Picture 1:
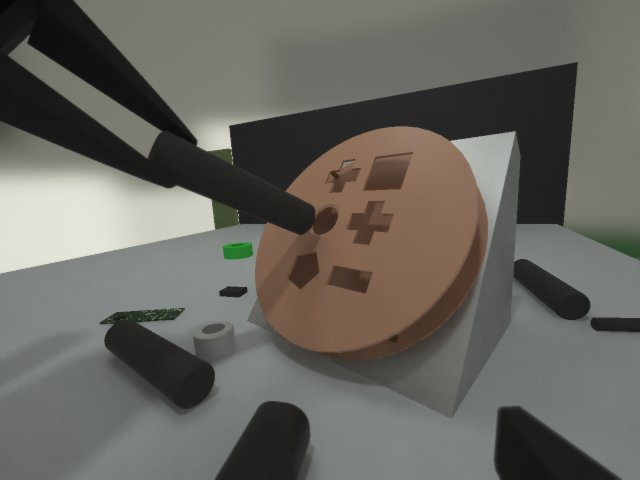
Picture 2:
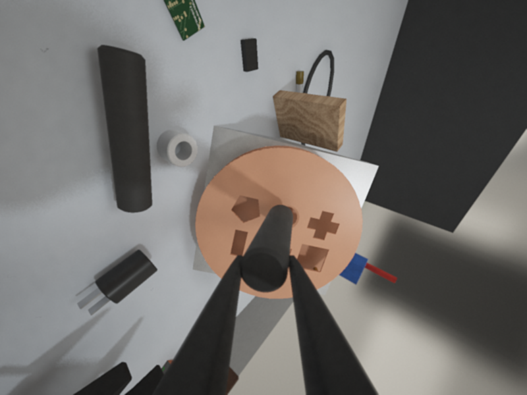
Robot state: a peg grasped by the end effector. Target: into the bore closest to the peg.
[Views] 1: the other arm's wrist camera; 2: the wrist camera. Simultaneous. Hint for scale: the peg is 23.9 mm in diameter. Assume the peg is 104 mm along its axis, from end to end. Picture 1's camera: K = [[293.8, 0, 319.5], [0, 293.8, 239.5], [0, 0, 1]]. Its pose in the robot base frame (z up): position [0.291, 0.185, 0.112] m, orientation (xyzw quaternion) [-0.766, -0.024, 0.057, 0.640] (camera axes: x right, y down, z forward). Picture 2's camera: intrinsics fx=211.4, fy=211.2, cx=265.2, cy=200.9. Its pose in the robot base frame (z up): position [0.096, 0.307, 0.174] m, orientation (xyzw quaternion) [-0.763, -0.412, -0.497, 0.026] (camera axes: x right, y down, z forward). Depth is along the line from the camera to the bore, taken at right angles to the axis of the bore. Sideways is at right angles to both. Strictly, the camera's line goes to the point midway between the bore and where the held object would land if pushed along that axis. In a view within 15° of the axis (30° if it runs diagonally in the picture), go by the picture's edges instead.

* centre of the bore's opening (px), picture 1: [323, 220]
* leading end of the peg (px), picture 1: [306, 220]
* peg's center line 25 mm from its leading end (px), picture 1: [278, 207]
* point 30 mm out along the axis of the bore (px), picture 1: [298, 198]
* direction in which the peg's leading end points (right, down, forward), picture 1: [0.71, 0.29, 0.64]
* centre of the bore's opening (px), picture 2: [285, 217]
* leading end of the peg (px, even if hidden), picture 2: [280, 216]
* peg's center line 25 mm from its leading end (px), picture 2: [278, 224]
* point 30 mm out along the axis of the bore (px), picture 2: [288, 231]
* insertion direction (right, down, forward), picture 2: [0.00, -0.33, 0.94]
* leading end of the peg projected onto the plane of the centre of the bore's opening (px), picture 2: [279, 211]
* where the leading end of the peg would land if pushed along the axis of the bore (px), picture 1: [315, 227]

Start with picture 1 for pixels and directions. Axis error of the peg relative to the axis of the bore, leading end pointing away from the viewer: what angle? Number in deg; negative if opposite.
-0.8

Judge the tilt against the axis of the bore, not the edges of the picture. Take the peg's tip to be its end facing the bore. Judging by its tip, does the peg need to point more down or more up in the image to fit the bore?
down

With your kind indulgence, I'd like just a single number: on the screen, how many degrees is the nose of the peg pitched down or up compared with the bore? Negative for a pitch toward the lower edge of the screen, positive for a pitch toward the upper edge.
+11.9°
